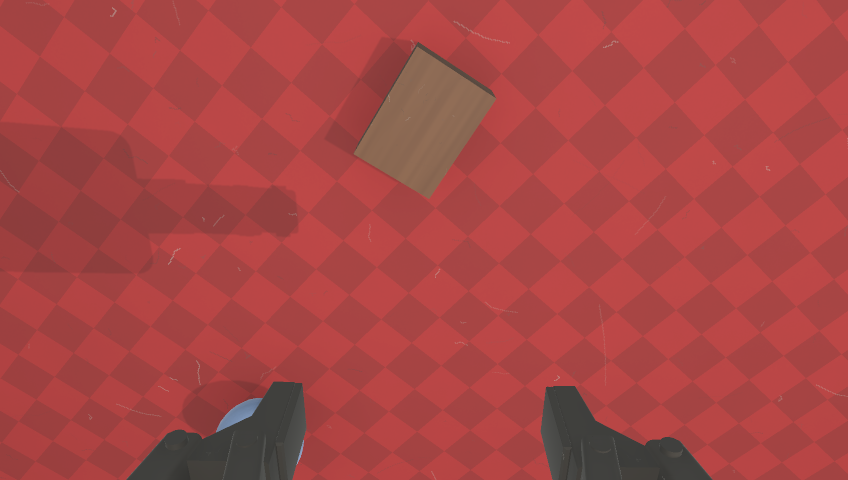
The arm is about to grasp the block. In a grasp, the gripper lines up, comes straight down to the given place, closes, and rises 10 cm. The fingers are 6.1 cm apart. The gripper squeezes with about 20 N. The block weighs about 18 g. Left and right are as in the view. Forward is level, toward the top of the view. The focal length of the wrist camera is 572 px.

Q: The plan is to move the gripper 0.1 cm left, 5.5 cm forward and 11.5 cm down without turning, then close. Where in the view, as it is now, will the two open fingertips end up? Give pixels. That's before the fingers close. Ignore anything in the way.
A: (348, 104) and (501, 106)

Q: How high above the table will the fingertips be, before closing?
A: 0.6 cm

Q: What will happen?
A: It's held firmly, and lifts cleanly.

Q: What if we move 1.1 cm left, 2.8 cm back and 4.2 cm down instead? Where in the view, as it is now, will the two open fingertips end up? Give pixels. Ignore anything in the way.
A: (304, 387) and (482, 389)

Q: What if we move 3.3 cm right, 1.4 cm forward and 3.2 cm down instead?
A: (432, 296) and (636, 299)

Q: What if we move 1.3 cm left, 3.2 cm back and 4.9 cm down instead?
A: (303, 384) and (473, 386)

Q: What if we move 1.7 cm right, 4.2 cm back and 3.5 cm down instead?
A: (386, 433) and (565, 436)
